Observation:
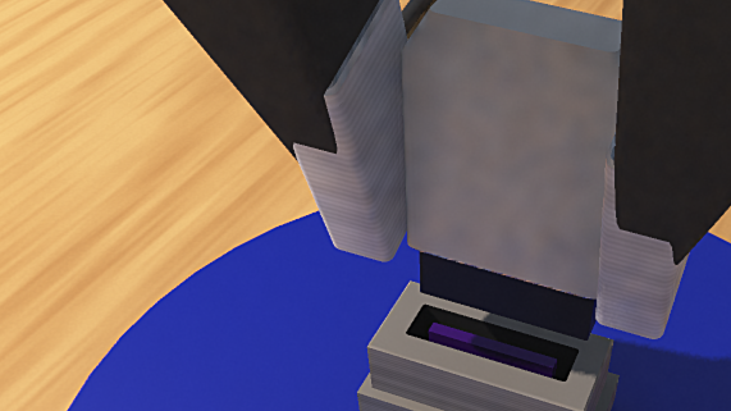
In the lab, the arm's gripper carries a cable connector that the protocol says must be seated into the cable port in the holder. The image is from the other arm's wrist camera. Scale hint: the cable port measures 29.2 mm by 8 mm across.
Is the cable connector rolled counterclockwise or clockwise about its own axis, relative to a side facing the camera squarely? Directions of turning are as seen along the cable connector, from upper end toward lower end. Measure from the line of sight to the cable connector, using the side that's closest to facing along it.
Clockwise

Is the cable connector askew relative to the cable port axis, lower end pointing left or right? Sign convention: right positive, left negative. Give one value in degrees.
-1

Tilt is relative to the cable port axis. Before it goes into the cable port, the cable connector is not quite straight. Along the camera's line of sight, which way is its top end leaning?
Away from the camera

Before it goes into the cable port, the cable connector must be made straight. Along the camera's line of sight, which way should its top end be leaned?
Toward the camera
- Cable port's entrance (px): (492, 341)
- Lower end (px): (509, 303)
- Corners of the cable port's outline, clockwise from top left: (423, 303), (579, 349), (565, 382), (404, 334)
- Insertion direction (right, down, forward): [-0.05, 0.66, 0.75]
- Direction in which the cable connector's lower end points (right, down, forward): [-0.07, 0.69, 0.72]
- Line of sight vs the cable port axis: 43°
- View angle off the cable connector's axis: 48°
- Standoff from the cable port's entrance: 10 mm
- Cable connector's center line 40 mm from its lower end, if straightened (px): (522, 81)
